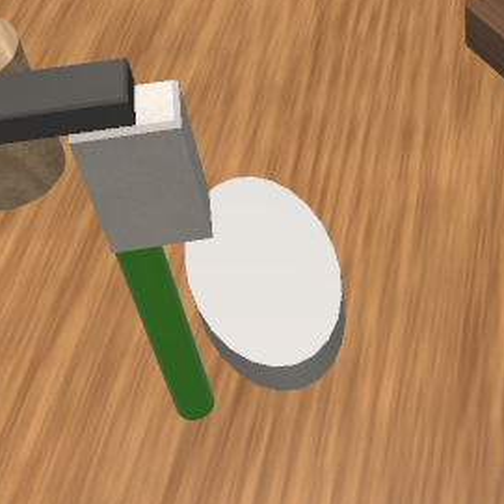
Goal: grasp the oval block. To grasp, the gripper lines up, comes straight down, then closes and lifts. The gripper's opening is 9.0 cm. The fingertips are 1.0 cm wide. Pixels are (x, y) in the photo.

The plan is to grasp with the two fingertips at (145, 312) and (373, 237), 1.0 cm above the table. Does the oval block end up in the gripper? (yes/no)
yes
